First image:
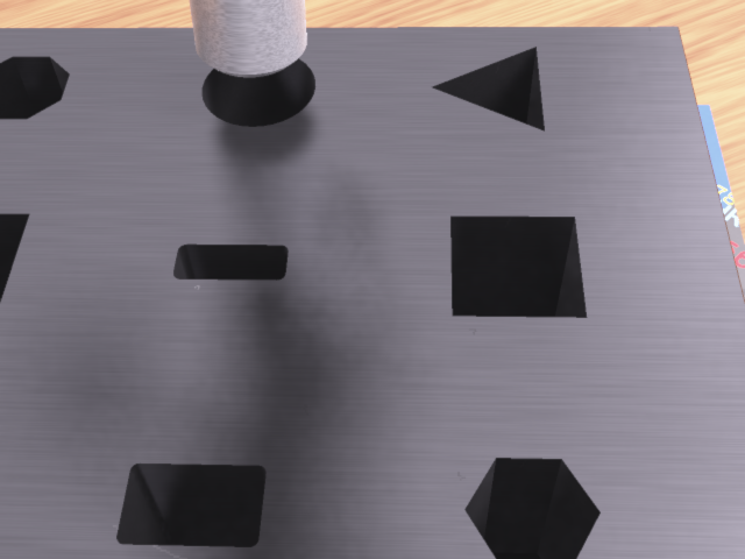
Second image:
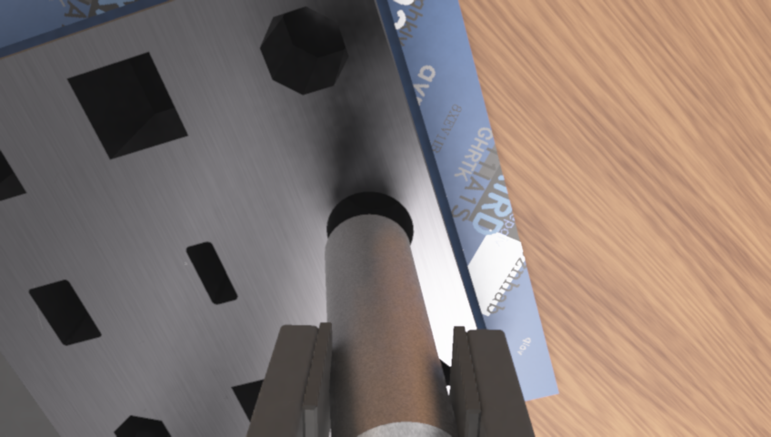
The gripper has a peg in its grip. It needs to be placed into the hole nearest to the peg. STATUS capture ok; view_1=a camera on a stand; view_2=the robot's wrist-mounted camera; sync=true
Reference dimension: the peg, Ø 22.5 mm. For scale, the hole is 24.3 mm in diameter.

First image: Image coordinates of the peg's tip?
[252, 51]
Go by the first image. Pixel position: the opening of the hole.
[258, 87]
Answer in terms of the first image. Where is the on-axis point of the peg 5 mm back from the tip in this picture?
[250, 29]
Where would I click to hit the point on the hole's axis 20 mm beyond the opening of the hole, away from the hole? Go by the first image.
[246, 9]
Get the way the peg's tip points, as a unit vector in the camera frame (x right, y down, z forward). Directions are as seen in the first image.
[-0.01, 0.69, 0.72]
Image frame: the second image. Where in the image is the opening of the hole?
[370, 231]
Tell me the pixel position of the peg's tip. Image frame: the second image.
[367, 249]
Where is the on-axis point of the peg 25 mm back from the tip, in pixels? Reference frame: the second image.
[375, 302]
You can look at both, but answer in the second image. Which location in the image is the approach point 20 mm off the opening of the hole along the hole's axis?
[367, 269]
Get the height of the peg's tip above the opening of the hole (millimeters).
10
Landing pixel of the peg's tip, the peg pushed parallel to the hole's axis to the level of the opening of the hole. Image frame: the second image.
[368, 231]
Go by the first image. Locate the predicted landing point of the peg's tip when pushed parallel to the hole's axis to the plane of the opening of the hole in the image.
[258, 88]
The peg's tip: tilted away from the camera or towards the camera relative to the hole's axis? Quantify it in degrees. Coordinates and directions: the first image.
6° towards
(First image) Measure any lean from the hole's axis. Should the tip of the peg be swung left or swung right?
It should be swung right.
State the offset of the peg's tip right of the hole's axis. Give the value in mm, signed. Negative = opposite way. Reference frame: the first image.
0
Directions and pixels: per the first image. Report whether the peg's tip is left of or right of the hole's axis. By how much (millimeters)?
0 mm
